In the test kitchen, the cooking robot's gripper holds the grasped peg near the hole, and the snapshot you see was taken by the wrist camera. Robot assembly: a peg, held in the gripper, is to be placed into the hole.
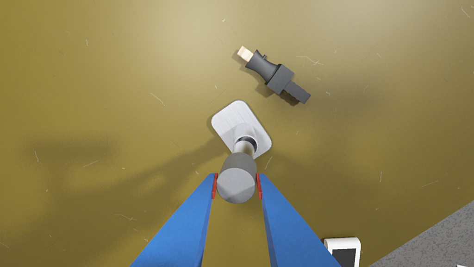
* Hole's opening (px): (245, 146)
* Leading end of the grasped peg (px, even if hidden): (243, 150)
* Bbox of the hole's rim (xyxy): [234, 136, 257, 157]
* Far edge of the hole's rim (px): (247, 157)
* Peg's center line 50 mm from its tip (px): (237, 176)
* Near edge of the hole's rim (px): (244, 136)
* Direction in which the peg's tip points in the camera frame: [0.11, -0.28, 0.95]
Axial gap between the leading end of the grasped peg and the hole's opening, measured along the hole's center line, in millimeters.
Can't tell exactly from this far: probably 0 to 15 mm. A closer look would settle it.
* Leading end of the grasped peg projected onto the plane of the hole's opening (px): (243, 148)
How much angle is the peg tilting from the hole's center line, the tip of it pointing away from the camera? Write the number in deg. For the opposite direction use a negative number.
+1
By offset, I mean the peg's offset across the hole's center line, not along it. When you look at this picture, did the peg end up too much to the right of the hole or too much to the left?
left
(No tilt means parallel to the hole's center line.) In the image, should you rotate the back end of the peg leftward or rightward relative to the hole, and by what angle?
Rightward, 7°
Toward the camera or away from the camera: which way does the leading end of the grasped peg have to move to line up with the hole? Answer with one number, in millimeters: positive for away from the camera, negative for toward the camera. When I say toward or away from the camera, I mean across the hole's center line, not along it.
-1.3
